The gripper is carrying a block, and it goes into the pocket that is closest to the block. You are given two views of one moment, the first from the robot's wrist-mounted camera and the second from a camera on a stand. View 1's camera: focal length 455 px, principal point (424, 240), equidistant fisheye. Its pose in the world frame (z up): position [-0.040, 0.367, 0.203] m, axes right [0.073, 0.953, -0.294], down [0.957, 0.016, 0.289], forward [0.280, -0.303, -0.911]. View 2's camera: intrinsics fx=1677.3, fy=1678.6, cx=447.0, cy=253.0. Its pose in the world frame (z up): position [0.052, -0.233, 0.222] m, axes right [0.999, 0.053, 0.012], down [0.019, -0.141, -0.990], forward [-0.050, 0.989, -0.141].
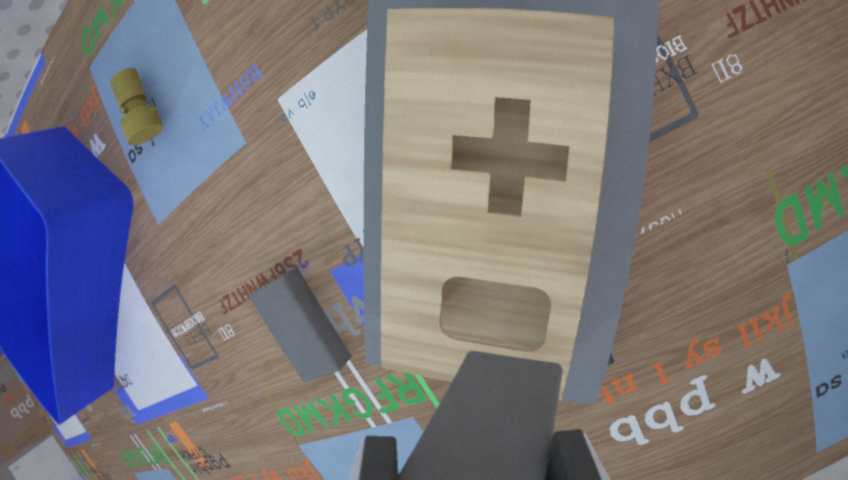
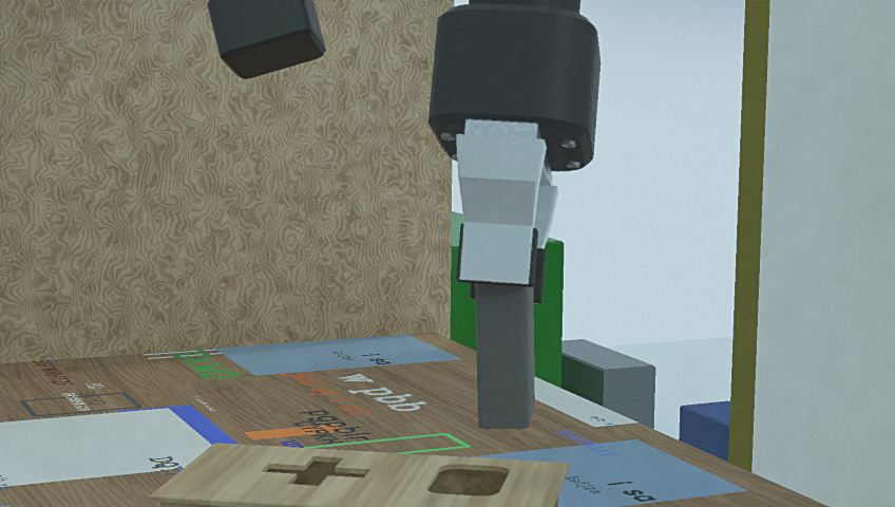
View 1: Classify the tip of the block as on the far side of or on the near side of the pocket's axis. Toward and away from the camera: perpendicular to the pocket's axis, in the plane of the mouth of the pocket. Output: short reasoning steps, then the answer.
View 1: leading end at (511, 380), pocket at (493, 315)
View 2: leading end at (507, 416), pocket at (468, 479)
Let g be the gap along the axis, d the offset away from view 1's camera, and s the offset to the right in view 1
s ≈ 12.2 mm
In view 1 it looks 18.0 mm out along the axis: 0.46 g + 0.88 d - 0.07 s = 18.0
In view 2 it looks 22.5 mm out along the axis: 0.96 g - 0.07 d + 0.26 s = 22.5
Solving: g = 20.9 mm, d = 10.5 mm
So: far side
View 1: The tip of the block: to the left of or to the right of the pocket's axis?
right
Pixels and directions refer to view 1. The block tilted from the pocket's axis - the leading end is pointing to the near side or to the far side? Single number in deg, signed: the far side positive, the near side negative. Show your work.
Leading end at (511, 380)
30 mm back along its center line: (492, 438)
If it were straight, that would be at (496, 441)
The difference has a component of 1.7 px to the near side
At about 2.69 px/mm, that's 1.7 / 2.69 = 0.6 mm
Its back end leans asin(0.6 / 30) = 1° that way, so its leading end points to the far side
So: +1
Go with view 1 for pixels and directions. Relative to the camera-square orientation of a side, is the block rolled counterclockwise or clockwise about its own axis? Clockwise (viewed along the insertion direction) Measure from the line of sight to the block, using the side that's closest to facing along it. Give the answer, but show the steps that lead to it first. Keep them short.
Across its leading end, its midline runs from (465, 372) to (559, 387)
Square to the camera, that would run from (466, 366) to (558, 393)
So it's rolled about 9° counterclockwise
So: counterclockwise
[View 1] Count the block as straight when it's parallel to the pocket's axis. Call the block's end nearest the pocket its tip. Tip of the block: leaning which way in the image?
Right
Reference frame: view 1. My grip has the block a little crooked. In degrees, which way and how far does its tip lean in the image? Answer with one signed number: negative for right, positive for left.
-3°
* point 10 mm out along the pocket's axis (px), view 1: (489, 328)
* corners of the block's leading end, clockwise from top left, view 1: (466, 349), (564, 363), (555, 409), (463, 394)
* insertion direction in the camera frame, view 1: [0.29, -0.29, 0.91]
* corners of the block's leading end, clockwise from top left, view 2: (486, 404), (535, 404), (528, 429), (477, 428)
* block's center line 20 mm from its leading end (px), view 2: (506, 361)
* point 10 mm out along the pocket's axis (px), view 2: (469, 451)
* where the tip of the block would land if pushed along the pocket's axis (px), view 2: (506, 473)
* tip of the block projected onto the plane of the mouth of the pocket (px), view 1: (519, 348)
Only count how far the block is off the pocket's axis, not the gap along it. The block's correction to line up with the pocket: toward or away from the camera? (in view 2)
Toward
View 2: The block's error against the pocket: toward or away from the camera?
Away
